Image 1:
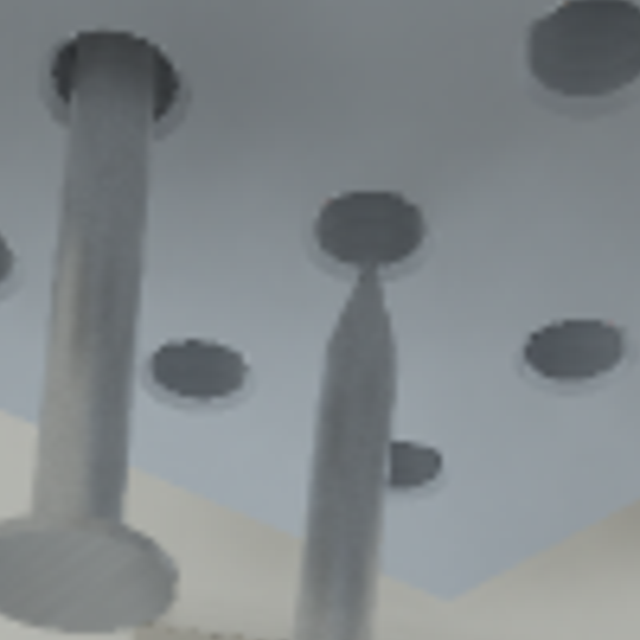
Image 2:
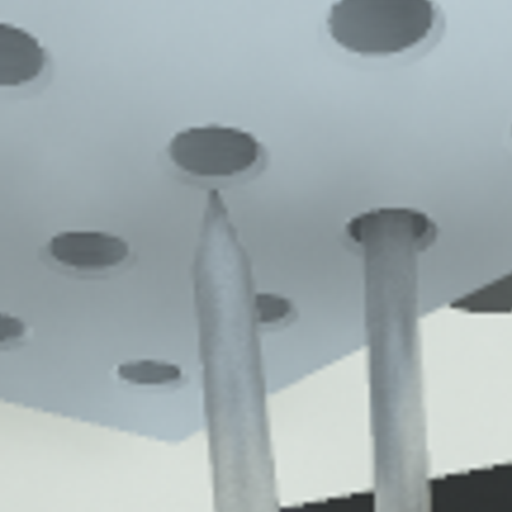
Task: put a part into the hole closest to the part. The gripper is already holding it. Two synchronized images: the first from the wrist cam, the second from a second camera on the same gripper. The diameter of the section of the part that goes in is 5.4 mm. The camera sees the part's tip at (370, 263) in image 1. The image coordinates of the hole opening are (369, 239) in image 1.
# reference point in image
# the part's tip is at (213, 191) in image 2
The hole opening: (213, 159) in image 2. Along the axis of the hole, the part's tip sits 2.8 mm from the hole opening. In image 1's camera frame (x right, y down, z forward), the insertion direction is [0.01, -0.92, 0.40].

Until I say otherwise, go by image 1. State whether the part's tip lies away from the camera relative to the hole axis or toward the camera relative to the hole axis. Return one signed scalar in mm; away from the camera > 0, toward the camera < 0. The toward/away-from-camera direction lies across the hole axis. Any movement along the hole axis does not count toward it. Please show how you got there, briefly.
Image 1: tip at (370, 263), hole at (369, 239)
Image 2: tip at (213, 191), hole at (213, 159)
Let g be the gap along the axis, d the offset away from image 1's camera, and s the offset to the right in image 1
s ≈ 0.1 mm
In image 1 it looks 1.7 mm out along the axis: 0.75 g + 0.66 d = 1.7
In image 2 it looks 2.7 mm out along the axis: 0.84 g - 0.54 d + 0.03 s = 2.7
Solving: g = 2.8 mm, d = -0.6 mm
So: -0.6

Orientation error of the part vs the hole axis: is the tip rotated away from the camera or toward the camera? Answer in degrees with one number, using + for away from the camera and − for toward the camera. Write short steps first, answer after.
Tip at (370, 263)
20 mm back along its center line: (345, 507)
If it were straight, that would be at (369, 501)
The difference has a component of 7.5 px away from the camera
At about 7.99 px/mm, that's 7.5 / 7.99 = 0.9 mm
Its rear end leans asin(0.9 / 20) = 3° that way, so its tip points toward the camera
So: -3

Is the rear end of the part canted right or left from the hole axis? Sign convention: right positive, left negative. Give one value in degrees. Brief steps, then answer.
Tip at (370, 263)
20 mm back along its center line: (345, 507)
If it were straight, that would be at (369, 501)
The difference has a component of 24.3 px left
At about 14.87 px/mm, that's 24.3 / 14.87 = 1.6 mm
Its rear end leans asin(1.6 / 20) = 5° that way, so its tip points right
So: -5
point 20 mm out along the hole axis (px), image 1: (368, 471)
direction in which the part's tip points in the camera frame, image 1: [0.09, -0.93, 0.36]
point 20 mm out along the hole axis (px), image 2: (216, 364)
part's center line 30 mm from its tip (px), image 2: (245, 501)
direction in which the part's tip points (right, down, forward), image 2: [-0.11, -0.95, 0.30]
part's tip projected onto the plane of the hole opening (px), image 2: (213, 163)
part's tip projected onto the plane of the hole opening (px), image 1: (370, 232)
